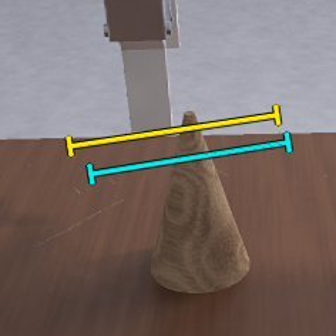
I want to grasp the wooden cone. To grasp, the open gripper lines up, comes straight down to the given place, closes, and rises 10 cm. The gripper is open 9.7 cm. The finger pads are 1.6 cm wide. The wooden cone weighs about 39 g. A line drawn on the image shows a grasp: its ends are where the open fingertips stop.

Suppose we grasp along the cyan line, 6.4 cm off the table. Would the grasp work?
Yes
